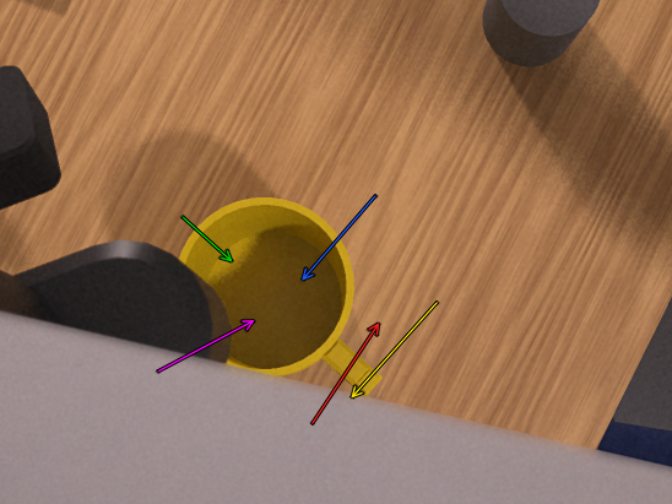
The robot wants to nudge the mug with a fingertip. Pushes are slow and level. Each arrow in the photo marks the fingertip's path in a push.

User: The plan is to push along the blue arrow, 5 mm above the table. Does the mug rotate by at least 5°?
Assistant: No
